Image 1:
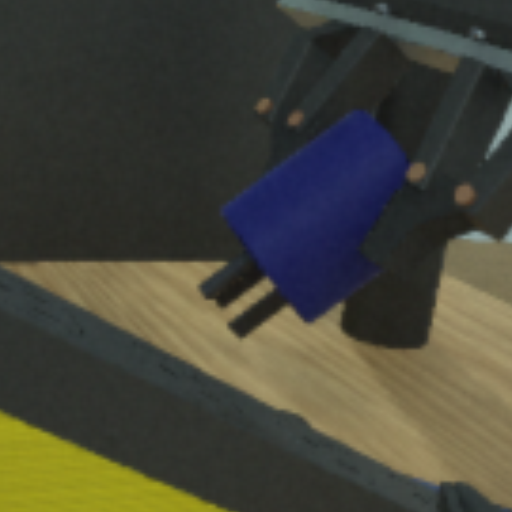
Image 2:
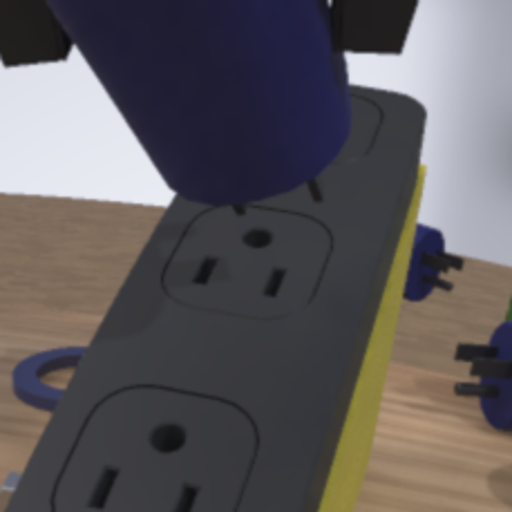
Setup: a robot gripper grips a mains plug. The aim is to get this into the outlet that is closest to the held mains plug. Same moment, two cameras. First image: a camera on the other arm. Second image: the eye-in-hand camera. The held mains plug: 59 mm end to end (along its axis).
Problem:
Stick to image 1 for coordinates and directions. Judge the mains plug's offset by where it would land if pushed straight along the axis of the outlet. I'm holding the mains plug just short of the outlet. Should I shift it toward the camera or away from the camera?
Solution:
I should shift it toward the camera.
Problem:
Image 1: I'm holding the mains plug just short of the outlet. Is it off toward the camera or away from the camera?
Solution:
It's off away from the camera.
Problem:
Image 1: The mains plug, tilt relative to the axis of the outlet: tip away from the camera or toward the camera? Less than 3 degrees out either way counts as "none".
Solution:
none
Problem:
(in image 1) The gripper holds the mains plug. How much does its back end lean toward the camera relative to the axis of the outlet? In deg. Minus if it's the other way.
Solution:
1.4
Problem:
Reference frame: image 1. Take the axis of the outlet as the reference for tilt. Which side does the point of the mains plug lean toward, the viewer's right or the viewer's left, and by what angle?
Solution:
The viewer's left, 20.7°
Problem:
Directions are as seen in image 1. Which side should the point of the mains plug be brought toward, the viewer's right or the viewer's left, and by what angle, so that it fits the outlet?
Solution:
The viewer's right, 20.7°
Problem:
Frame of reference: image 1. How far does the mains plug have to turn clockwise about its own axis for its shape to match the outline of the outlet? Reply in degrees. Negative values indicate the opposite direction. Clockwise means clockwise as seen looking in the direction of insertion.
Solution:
15.0
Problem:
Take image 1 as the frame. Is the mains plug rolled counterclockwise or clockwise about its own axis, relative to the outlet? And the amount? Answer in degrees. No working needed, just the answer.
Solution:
counterclockwise, 15.0 degrees
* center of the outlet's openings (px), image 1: (187, 380)
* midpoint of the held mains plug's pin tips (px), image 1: (214, 306)
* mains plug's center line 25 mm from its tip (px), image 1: (293, 247)
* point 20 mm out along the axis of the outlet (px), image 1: (230, 313)
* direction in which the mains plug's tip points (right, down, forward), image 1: [-0.80, 0.59, 0.15]
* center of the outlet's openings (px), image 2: (248, 257)
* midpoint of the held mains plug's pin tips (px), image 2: (279, 171)
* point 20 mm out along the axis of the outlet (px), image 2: (245, 169)
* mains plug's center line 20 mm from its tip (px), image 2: (244, 91)
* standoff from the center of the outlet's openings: 19.0 mm
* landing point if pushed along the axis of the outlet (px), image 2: (279, 254)
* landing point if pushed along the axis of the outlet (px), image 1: (175, 369)
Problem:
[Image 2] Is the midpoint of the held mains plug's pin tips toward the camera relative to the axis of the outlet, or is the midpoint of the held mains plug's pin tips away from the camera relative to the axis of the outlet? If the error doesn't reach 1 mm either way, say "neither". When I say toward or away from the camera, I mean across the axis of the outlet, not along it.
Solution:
neither
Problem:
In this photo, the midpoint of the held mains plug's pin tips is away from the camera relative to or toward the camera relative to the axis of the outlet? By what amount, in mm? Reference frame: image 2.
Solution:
away, 0.5 mm
